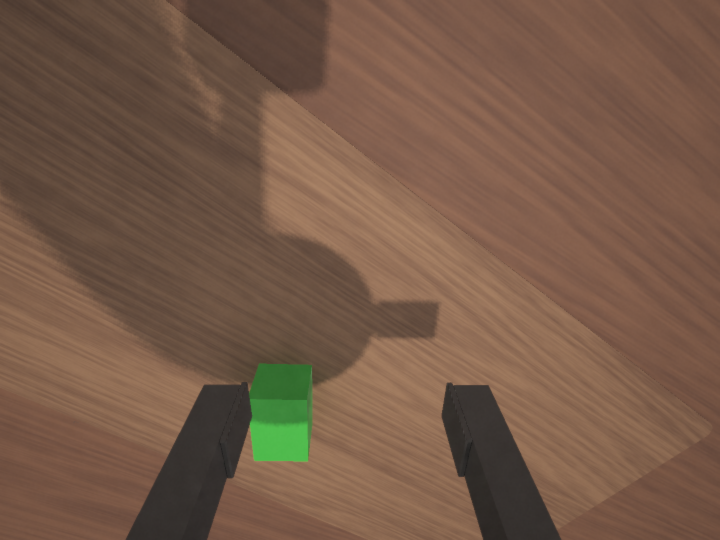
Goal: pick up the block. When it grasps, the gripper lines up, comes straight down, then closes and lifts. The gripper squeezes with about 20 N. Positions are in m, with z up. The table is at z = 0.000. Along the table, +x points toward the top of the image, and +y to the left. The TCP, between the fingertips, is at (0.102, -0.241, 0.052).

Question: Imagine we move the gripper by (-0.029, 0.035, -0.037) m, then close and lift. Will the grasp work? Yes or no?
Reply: Yes
